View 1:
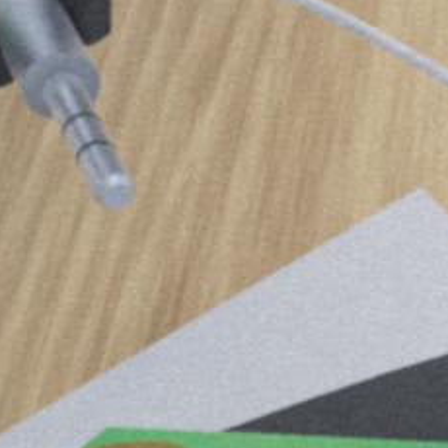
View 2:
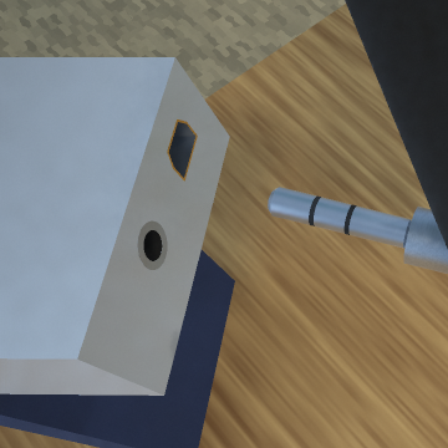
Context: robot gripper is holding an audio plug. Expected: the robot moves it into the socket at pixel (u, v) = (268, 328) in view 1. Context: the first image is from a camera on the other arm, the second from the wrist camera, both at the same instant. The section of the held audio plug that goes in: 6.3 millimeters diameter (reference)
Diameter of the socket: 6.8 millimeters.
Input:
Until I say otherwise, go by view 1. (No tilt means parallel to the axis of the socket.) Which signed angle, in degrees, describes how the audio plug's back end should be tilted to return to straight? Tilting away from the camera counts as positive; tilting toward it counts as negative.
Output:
-11°
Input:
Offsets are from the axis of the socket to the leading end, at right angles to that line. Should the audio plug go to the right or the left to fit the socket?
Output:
It should go to the right.
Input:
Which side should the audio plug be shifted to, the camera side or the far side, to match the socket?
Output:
The far side, 10 mm.
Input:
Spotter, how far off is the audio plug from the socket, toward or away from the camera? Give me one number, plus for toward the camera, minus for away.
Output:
+10 mm
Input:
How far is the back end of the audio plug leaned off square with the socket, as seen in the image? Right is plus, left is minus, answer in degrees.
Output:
9°
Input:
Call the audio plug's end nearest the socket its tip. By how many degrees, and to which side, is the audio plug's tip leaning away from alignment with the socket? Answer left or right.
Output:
9 degrees, left
